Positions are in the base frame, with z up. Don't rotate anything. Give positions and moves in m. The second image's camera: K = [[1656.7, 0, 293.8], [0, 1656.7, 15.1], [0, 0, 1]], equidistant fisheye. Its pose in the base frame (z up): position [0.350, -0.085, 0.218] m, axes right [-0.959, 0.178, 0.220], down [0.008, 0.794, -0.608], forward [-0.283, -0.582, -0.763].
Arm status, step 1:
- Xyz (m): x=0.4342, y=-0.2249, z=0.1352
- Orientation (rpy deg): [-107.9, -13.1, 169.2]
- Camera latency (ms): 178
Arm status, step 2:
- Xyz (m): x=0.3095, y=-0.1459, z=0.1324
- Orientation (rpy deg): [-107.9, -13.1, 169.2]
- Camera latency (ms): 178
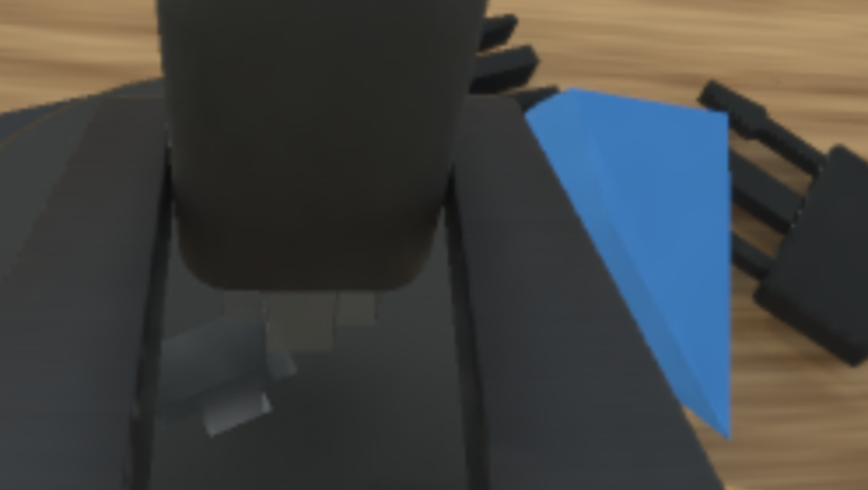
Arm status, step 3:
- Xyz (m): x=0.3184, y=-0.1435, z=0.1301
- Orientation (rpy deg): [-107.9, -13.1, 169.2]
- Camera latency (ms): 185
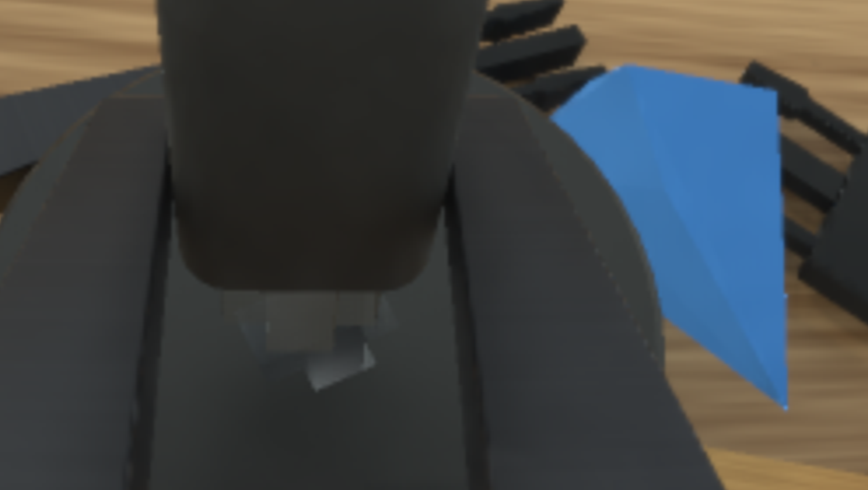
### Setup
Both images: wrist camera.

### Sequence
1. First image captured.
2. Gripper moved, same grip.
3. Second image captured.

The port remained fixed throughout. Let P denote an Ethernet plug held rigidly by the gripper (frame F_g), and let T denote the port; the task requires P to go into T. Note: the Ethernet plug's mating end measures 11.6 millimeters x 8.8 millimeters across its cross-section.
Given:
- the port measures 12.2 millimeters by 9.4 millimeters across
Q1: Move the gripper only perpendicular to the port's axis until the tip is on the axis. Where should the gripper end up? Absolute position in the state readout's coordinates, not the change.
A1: x=0.3167, y=-0.1454, z=0.1306

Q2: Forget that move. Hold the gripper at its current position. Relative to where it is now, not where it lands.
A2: x=0.0000, y=0.0000, z=0.0000
